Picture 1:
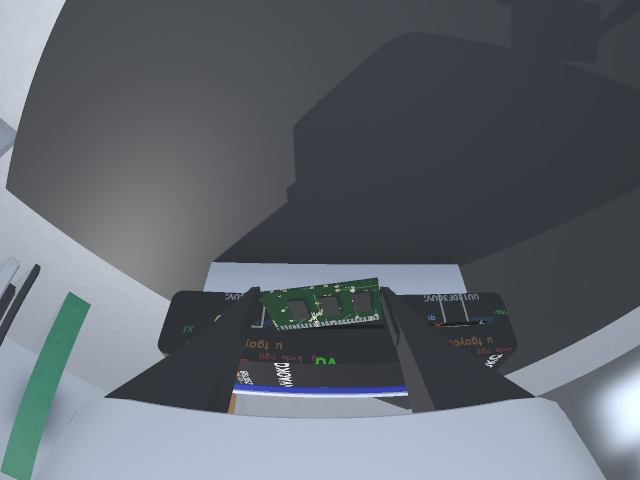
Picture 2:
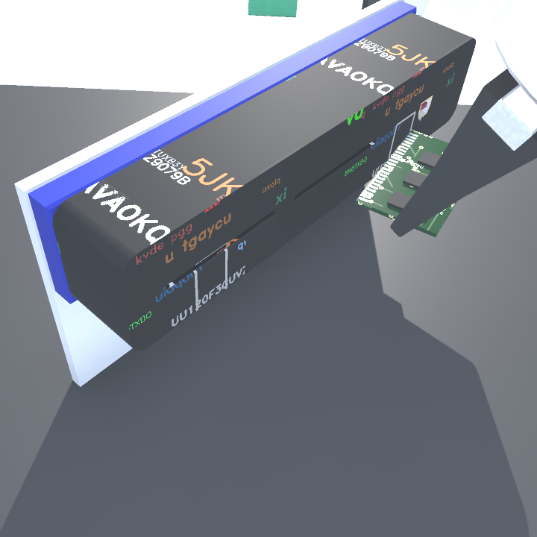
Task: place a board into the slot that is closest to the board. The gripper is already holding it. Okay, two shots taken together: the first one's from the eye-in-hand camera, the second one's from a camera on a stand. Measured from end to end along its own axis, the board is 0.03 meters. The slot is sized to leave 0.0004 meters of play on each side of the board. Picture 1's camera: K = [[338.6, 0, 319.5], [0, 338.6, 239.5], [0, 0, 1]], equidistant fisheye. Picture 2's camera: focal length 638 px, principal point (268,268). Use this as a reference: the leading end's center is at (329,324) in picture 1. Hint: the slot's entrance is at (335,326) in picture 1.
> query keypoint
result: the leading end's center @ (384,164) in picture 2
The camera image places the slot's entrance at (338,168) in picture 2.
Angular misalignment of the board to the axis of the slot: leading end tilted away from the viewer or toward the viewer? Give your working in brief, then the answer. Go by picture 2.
If it were straight, the board would be seen about 68° from end-on
It's seen about 77° from end-on
Its rear end leans 77 - 68 = 9° away from the viewer, so its leading end points toward the viewer
Answer: Toward
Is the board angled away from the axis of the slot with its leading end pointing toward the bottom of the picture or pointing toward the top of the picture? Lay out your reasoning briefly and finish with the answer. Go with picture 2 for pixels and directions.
Leading end at (384,164)
10 mm back along its center line: (409,174)
If it were straight, that would be at (407,176)
The difference has a component of 3.4 px toward the top of the picture
At about 2.81 px/mm, that's 3.4 / 2.81 = 1.2 mm
Its rear end leans asin(1.2 / 10) = 7° that way, so its leading end points toward the bottom of the picture
Answer: Down
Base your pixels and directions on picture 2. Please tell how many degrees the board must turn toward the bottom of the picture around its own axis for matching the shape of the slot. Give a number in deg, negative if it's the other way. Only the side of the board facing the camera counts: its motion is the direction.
-1
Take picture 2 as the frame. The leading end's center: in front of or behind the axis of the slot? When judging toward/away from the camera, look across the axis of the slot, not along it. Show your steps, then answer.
Picture 2: leading end at (384,164), slot at (338,168)
Picture 1: leading end at (329,324), slot at (335,326)
Let g be the gap along the axis, d the offset away from picture 2's camera, and s the offset downward in picture 2
s ≈ -9.8 mm
In picture 2 it looks 14.1 mm out along the axis: 0.91 g + 0.42 d + 0.01 s = 14.1
In picture 1 it looks -3.3 mm across the axis (right is positive): -0.81 d + 0.59 s = -3.3
Solving: g = 17.0 mm, d = -3.1 mm
Answer: In front
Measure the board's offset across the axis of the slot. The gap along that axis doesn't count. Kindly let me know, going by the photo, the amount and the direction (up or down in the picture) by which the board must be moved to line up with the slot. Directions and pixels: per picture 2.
Down, 9.8 mm
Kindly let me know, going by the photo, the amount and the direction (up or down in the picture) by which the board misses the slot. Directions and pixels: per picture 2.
Up, 9.8 mm
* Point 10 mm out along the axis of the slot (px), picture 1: (336,316)
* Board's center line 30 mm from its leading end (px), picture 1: (316,286)
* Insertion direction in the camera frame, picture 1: [0.00, 0.72, 0.69]
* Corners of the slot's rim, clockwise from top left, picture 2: (296,196), (377,139), (376,144), (295,201)
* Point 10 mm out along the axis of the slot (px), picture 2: (359,180)
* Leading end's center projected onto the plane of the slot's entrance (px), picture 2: (348,144)
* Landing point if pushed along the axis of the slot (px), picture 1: (328,341)
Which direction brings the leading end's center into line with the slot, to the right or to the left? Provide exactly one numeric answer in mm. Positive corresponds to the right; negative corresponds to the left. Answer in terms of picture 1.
3.5
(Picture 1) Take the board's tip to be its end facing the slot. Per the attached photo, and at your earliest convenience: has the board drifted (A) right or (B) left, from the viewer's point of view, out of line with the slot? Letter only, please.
B
